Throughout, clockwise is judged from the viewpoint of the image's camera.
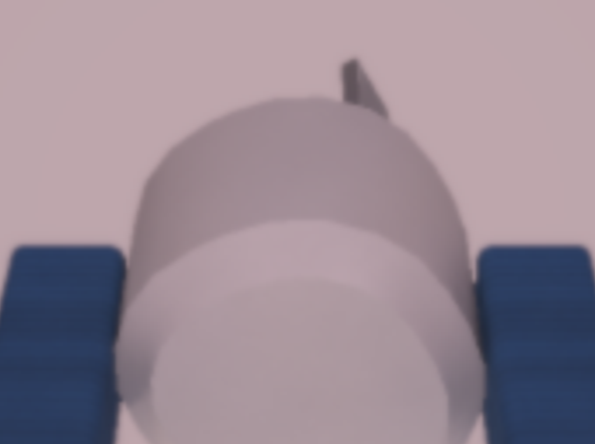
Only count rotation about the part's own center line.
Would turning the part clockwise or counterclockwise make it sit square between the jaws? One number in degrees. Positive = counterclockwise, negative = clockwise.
-28
